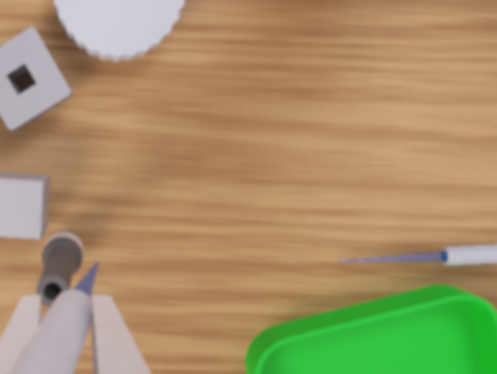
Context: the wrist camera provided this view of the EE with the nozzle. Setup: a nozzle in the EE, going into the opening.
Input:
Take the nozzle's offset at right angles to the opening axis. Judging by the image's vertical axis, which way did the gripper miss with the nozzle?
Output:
Up

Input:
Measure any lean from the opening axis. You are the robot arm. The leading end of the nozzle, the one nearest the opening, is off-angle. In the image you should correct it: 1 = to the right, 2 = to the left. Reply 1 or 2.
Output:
2

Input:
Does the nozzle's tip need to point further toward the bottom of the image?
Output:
No

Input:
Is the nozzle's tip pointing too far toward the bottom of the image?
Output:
Yes

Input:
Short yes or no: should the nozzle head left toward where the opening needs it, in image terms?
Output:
Yes

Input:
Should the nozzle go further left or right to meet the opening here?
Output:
left

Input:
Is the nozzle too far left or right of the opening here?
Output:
right
